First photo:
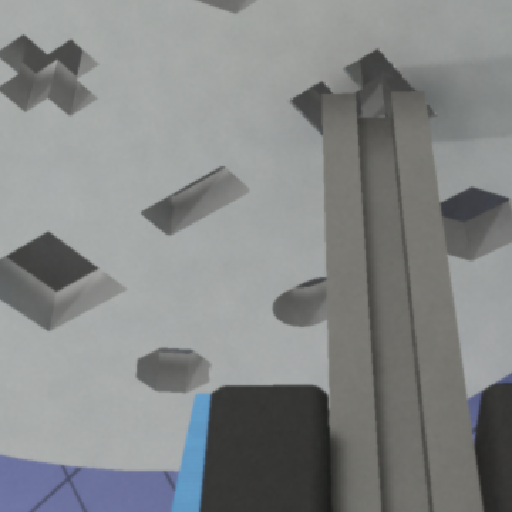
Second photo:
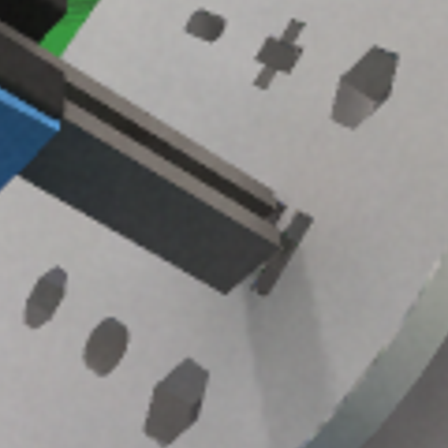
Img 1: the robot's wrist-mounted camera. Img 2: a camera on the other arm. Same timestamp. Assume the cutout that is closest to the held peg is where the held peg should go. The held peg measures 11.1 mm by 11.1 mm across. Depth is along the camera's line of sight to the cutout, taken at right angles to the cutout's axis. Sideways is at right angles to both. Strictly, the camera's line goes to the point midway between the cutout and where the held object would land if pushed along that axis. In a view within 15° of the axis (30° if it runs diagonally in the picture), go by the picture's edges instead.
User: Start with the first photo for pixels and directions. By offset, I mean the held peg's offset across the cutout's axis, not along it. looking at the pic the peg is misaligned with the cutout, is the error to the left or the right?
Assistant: to the right
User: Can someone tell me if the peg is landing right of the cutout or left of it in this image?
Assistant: It's landing right of it.
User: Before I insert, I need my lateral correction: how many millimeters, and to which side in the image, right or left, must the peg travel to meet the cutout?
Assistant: 0.8 mm, left
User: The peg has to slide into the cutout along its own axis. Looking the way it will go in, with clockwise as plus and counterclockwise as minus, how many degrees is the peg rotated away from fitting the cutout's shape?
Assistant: +34°
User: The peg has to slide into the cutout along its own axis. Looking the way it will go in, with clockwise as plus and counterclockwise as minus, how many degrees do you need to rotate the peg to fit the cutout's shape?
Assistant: -34°
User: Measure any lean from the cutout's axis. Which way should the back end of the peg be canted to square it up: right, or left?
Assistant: It should be canted right.
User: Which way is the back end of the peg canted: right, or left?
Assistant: It's canted left.
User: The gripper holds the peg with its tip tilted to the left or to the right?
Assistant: The tip is tilted to the right.
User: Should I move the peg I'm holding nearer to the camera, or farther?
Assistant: I should move it nearer.
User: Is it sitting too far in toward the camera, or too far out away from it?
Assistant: Too far out away from it
